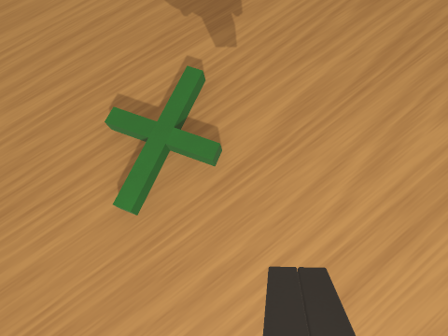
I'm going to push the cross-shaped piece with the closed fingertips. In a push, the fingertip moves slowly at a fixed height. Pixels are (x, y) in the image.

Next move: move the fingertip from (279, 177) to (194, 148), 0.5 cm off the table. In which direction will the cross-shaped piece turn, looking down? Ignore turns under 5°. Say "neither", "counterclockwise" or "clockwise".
neither

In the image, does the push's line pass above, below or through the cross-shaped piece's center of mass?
Through it

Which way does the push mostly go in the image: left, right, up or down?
left
